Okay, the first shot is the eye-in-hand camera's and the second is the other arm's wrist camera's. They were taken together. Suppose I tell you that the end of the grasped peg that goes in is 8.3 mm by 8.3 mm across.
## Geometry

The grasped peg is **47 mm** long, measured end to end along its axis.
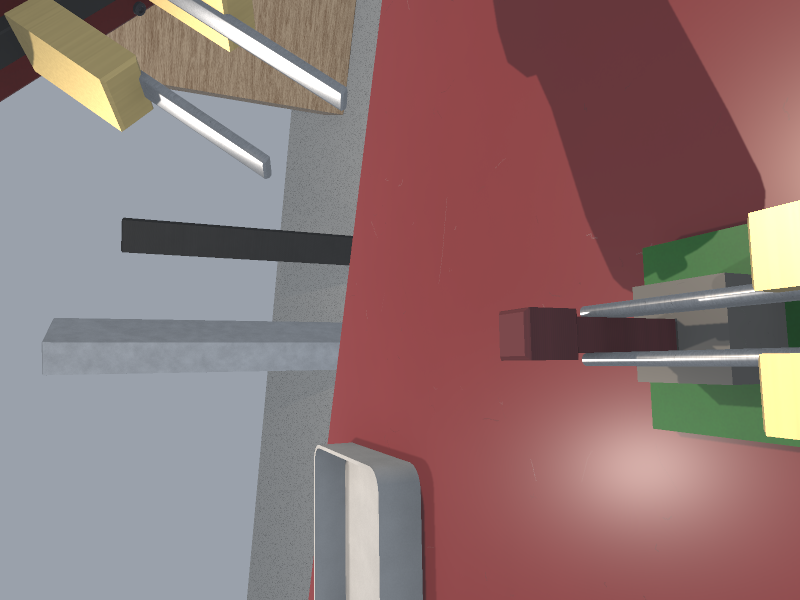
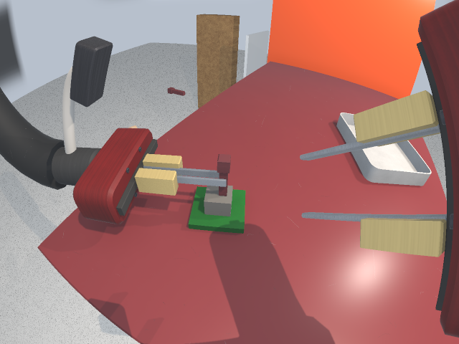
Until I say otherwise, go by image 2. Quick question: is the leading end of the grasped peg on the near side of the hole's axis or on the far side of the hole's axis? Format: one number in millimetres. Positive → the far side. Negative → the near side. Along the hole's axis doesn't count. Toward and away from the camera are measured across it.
0.0

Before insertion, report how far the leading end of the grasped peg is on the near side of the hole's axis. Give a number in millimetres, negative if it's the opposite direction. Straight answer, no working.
0.0
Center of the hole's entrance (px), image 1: (664, 336)
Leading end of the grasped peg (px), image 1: (663, 336)
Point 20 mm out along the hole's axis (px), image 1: (604, 335)
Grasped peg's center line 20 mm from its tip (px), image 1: (603, 335)
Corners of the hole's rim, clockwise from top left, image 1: (650, 320), (676, 318), (679, 352), (651, 352)
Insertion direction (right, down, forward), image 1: [0.91, 0.03, 0.40]
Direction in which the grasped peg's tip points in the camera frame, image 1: [0.91, 0.03, 0.40]
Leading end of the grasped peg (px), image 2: (223, 192)
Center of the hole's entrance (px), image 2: (223, 193)
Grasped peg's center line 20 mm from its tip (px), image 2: (223, 179)
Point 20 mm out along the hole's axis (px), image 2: (223, 179)
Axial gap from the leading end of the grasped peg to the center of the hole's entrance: 0.2 mm
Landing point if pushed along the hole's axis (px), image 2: (223, 193)
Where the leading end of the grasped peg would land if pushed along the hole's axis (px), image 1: (663, 336)
